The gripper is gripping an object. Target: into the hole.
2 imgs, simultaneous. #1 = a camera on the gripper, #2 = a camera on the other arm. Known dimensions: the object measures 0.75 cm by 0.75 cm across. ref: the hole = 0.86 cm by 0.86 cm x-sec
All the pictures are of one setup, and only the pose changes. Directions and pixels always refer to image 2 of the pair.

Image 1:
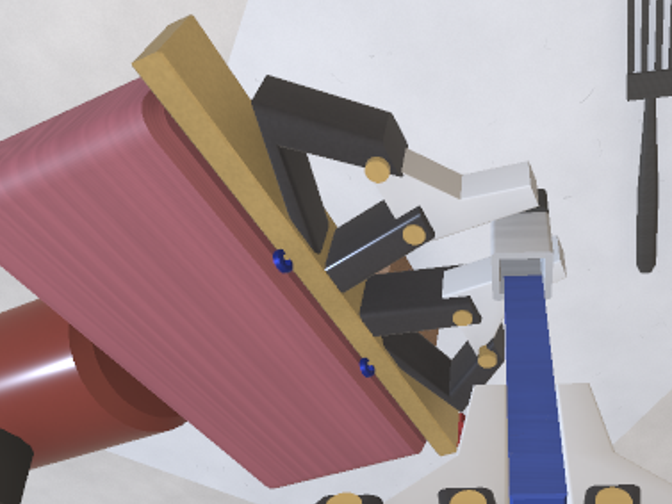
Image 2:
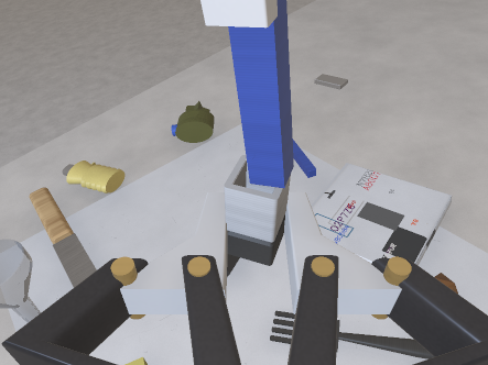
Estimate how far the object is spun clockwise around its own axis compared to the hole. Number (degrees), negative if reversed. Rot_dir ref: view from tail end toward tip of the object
0

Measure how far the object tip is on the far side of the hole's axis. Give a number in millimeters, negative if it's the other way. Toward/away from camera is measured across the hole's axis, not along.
-0.6

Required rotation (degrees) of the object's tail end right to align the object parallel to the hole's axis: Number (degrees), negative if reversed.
7

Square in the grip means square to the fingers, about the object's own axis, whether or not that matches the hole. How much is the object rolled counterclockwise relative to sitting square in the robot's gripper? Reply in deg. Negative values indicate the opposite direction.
0

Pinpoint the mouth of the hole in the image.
(258, 175)

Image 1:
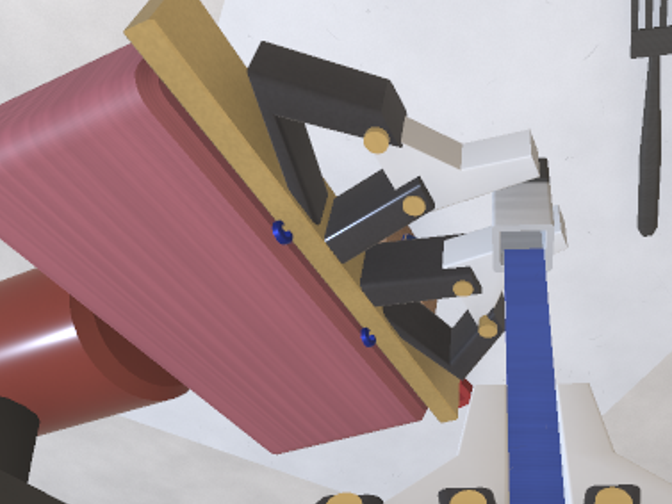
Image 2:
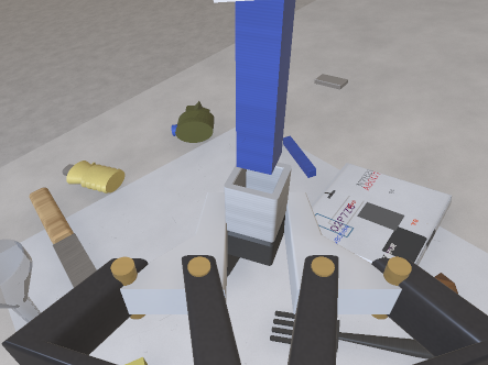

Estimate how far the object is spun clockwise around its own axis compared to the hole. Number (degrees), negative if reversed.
0

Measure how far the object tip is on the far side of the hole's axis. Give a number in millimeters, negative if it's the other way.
0.0

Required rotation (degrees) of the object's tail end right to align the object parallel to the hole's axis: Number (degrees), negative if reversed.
0

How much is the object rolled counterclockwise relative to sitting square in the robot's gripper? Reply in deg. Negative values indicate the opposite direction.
0

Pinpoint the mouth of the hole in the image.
(258, 175)

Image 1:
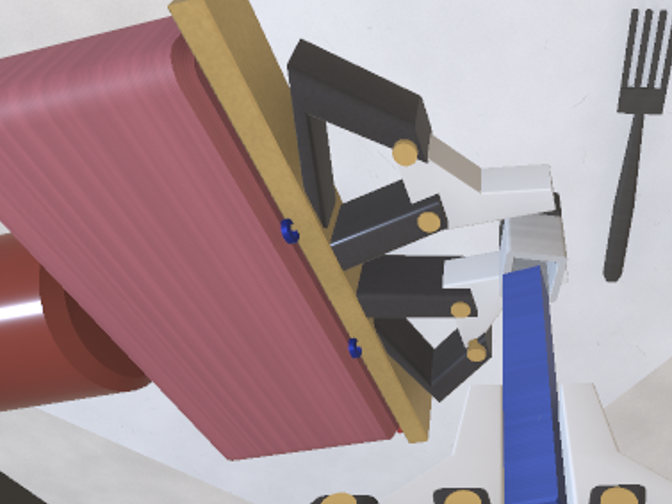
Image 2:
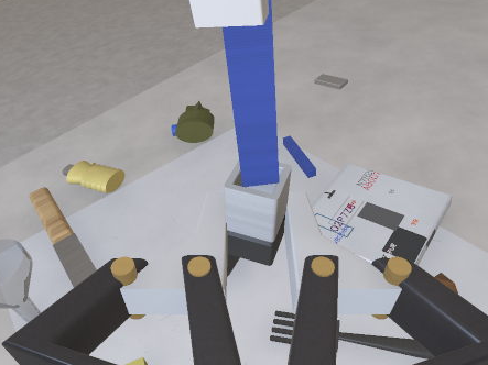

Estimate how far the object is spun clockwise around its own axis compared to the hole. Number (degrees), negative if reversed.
-24

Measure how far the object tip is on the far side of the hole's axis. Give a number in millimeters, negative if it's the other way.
-1.5

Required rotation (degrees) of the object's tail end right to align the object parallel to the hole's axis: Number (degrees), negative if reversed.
6

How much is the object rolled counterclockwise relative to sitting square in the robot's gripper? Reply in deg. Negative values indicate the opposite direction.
15

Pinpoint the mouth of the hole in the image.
(258, 175)

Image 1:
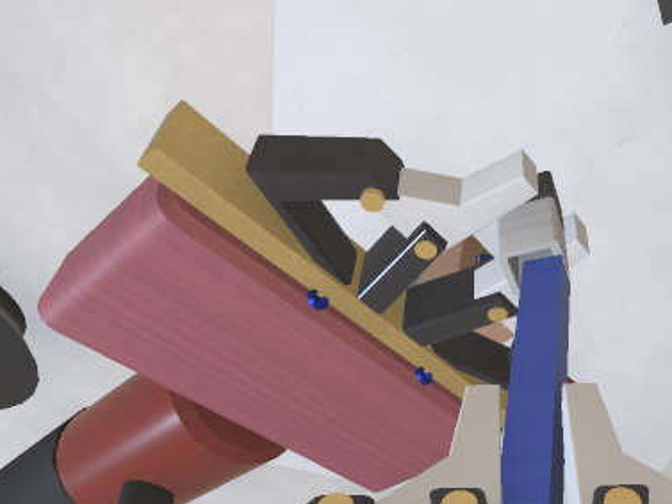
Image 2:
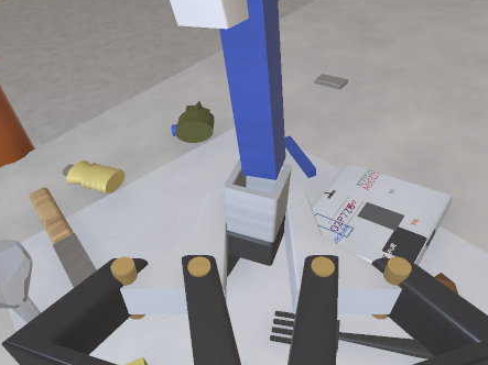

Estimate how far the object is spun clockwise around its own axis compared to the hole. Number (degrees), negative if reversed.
0

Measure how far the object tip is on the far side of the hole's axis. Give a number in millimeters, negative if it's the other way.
2.0

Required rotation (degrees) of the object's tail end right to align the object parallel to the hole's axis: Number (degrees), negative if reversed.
7

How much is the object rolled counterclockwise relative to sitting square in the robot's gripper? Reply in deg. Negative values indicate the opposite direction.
16

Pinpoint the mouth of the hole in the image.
(258, 175)
